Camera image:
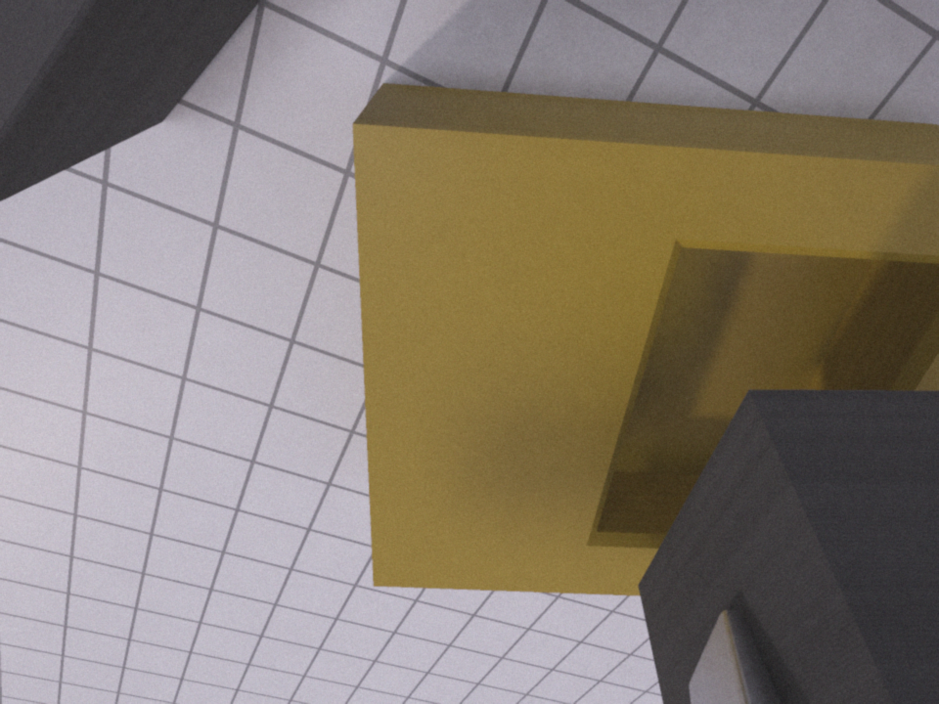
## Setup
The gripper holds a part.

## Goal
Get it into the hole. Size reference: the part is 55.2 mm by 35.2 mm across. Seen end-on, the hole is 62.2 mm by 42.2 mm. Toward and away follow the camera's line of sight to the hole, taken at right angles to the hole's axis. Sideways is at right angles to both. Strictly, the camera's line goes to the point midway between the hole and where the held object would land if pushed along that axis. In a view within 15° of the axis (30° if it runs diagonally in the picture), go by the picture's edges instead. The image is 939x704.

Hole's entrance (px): (755, 428)
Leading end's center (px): (796, 508)
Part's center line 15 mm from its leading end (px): (843, 612)
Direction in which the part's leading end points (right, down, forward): [0.00, -0.71, 0.70]
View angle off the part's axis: 65 deg
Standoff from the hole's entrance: 15.8 mm
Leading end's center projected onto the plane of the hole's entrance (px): (751, 436)
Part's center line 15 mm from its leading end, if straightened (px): (853, 601)
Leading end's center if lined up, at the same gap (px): (800, 500)

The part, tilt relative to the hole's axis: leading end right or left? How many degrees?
7 deg right

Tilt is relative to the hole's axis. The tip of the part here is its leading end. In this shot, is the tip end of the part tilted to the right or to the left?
It's tilted to the right.

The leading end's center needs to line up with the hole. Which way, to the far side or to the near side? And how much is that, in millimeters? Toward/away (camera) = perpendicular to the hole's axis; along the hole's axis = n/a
1.4 mm to the near side

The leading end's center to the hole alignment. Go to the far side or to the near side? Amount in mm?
1.4 mm to the near side

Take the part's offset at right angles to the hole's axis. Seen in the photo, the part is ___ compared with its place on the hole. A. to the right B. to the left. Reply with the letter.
B

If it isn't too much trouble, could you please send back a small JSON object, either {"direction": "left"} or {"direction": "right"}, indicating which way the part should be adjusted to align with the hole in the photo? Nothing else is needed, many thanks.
{"direction": "right"}

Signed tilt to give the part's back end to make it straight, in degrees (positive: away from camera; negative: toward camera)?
-9°

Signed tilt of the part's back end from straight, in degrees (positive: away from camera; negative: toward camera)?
+9°

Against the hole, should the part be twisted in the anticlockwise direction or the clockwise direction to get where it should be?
clockwise

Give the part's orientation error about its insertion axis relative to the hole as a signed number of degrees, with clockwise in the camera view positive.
-3°
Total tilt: 12 deg
